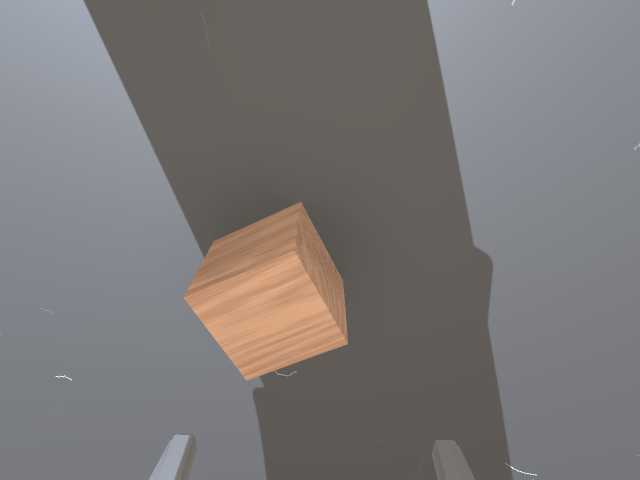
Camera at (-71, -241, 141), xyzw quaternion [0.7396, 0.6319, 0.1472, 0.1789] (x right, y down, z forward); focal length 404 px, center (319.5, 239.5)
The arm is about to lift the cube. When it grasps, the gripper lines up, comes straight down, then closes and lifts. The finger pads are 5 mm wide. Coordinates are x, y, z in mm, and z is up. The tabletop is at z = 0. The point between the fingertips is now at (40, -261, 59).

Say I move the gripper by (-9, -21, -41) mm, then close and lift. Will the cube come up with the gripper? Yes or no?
No
